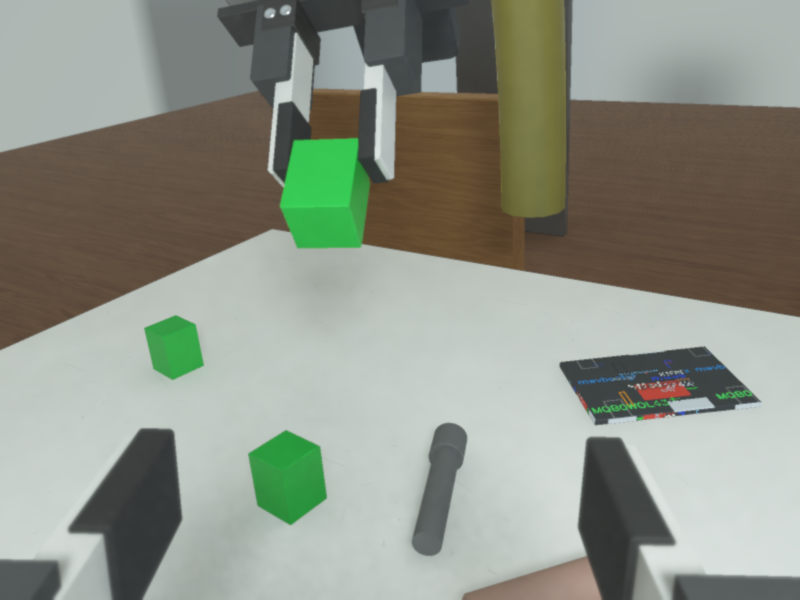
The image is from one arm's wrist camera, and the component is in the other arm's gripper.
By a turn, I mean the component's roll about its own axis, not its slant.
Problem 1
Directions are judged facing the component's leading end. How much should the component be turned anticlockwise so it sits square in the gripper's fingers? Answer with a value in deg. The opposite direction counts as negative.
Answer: 8

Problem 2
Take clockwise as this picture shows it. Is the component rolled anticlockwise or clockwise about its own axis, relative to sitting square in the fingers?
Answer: clockwise
